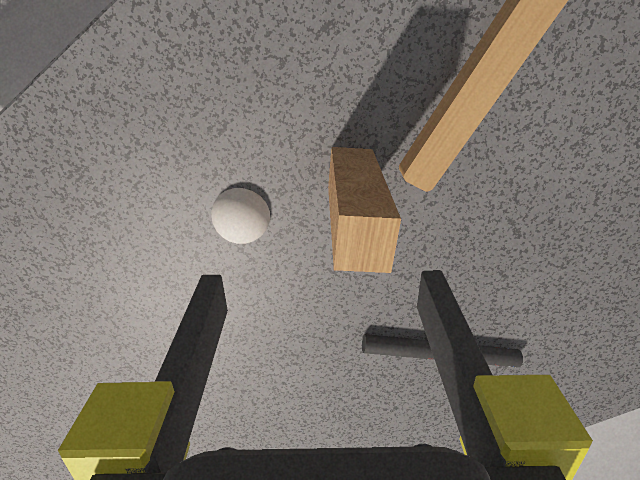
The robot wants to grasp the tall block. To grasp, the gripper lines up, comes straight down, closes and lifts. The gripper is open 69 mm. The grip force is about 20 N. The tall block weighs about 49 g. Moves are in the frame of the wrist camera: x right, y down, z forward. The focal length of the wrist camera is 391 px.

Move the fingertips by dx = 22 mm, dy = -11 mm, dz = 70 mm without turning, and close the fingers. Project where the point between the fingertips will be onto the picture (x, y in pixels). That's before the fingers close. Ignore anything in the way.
[362, 252]

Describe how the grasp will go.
It's held firmly, and lifts cleanly.

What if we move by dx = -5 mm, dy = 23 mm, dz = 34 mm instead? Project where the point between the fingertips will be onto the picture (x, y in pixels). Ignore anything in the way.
[309, 331]

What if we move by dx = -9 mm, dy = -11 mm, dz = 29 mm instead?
[301, 256]
